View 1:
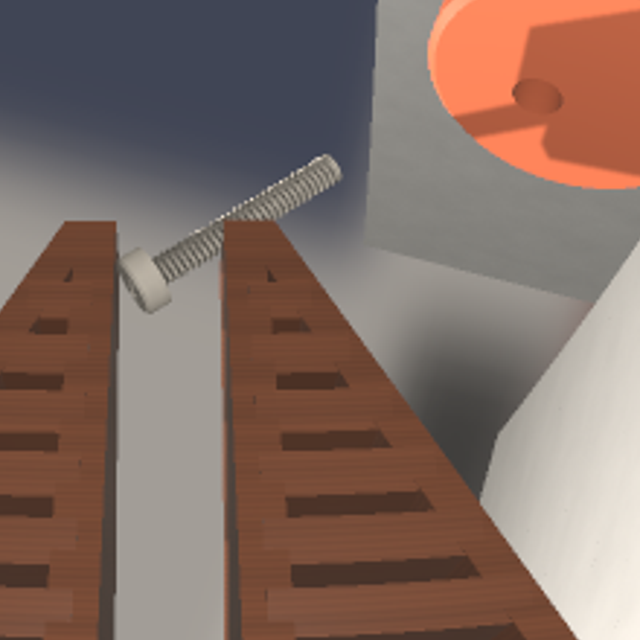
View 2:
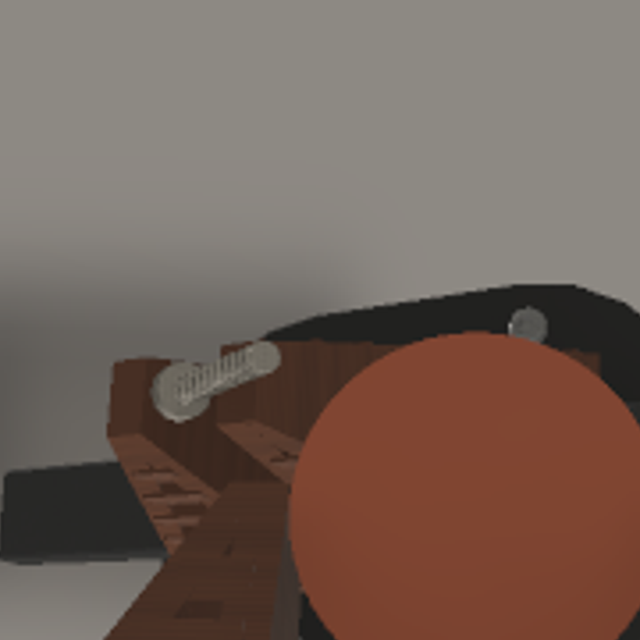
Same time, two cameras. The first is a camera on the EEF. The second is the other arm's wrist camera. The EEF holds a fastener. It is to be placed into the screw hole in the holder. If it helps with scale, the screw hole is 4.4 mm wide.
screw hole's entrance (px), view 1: (537, 96)
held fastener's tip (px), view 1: (332, 167)
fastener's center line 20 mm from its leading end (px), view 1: (151, 276)
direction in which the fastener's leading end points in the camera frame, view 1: [0.85, -0.47, 0.26]
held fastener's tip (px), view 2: (265, 356)
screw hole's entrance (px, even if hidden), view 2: (439, 520)
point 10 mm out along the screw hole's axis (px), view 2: (442, 537)
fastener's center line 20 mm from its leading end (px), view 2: (183, 390)
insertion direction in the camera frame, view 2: [0.00, -0.30, -0.95]
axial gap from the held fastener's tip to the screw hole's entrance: 3.5 mm
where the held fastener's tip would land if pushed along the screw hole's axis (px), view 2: (259, 345)
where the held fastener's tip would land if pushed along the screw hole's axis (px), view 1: (344, 138)
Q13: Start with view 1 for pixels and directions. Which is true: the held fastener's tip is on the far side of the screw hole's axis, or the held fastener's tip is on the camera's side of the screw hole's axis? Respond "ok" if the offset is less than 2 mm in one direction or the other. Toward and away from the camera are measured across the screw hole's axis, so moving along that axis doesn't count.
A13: far side
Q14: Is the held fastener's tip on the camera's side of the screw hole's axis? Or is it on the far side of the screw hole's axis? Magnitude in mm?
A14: far side, 15.3 mm
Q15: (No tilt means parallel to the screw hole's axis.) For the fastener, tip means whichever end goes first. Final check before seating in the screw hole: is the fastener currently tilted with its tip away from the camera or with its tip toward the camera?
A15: It is tilted with its tip 5° toward the camera.
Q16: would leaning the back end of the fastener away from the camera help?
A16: no
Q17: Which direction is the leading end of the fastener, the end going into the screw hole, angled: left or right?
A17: right
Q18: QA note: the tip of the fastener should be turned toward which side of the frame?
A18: Left
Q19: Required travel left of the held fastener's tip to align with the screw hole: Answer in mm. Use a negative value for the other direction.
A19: -14.9
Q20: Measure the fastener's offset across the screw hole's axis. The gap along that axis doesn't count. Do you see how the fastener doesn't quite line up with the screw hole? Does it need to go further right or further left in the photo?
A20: It needs to go further right.
